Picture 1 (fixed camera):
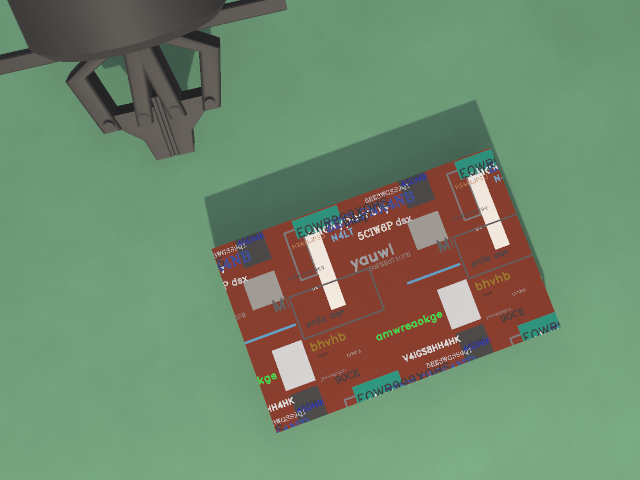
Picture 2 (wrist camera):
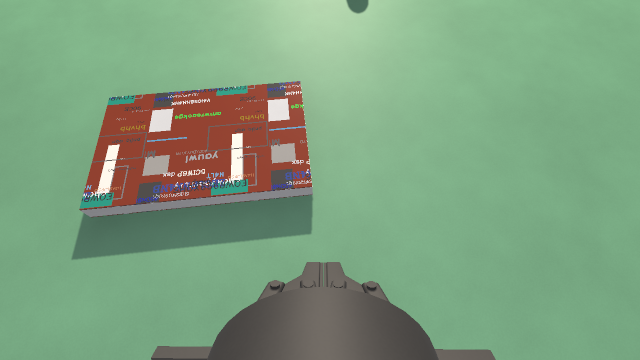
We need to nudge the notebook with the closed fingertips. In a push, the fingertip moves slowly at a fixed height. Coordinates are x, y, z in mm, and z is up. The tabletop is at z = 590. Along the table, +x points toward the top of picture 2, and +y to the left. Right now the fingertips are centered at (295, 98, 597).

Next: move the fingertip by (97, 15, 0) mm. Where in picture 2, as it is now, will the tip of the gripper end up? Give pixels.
(299, 123)

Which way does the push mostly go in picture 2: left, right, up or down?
up

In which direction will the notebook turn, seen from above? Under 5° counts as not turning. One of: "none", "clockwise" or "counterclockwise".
counterclockwise

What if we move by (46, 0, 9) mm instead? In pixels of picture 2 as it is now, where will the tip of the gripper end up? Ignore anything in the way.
(322, 184)
